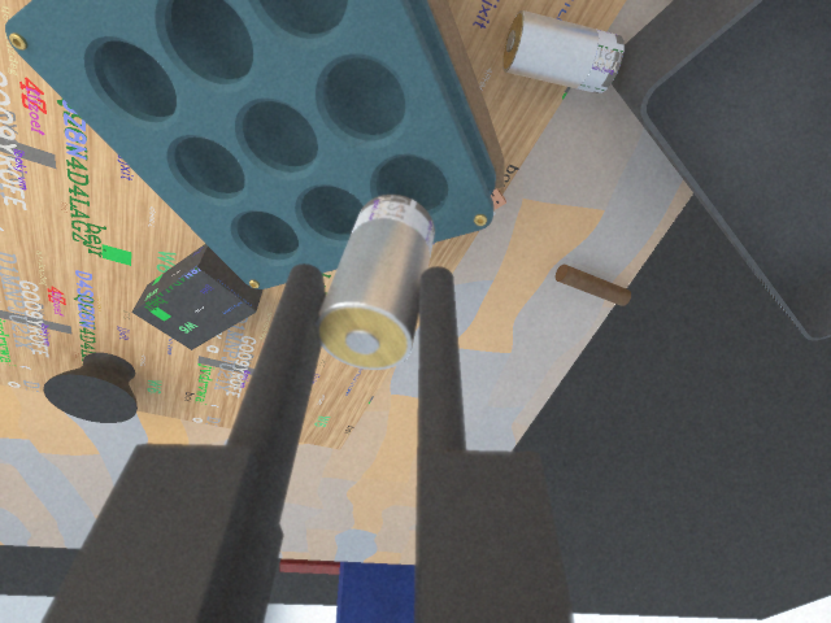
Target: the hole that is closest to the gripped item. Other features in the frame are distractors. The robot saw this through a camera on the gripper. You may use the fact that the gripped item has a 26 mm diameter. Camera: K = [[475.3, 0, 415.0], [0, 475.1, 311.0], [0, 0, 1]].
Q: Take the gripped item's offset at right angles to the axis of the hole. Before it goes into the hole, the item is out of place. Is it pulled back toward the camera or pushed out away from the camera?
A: Pulled back
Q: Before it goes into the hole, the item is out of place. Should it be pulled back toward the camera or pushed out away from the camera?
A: Pushed out
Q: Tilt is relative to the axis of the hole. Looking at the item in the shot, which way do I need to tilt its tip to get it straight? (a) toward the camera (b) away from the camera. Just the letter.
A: a
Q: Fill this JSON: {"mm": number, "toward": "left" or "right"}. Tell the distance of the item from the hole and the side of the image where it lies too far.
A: {"mm": 2, "toward": "left"}
